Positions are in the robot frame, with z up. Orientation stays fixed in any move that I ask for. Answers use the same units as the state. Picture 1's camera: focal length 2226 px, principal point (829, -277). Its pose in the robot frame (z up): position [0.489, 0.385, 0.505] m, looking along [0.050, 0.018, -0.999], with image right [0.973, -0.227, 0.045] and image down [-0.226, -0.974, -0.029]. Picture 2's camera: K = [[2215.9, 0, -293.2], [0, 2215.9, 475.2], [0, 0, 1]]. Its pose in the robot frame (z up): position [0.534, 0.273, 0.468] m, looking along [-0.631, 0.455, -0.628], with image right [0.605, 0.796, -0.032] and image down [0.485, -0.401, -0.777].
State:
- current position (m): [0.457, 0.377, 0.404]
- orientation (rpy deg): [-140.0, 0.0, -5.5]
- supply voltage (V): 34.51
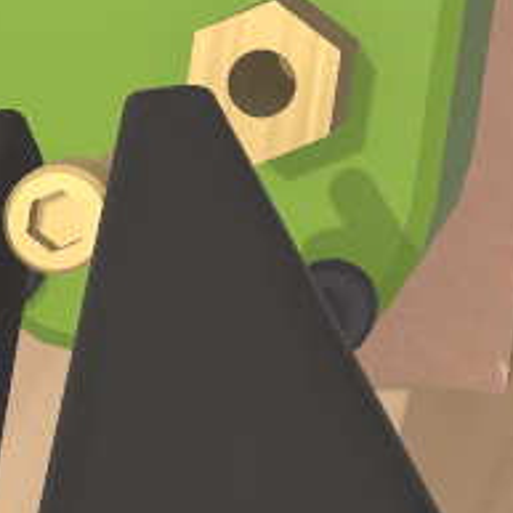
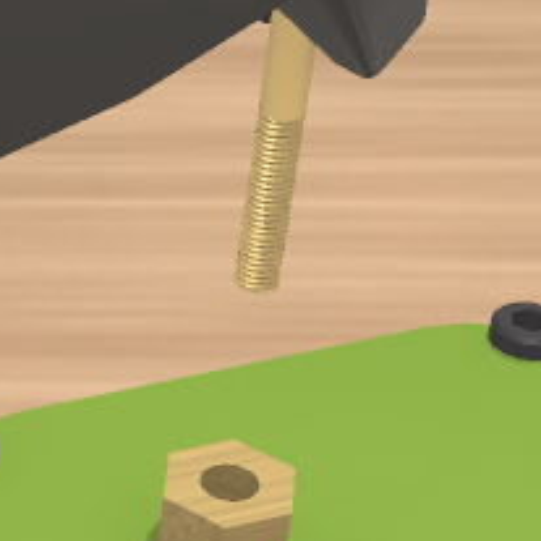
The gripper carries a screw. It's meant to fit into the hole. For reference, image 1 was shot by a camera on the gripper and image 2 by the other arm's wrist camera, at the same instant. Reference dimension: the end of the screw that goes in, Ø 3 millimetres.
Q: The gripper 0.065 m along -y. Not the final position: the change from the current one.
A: [0.000, -0.065, 0.000]
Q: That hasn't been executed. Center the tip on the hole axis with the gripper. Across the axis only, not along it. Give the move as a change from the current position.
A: [0.000, 0.000, 0.000]
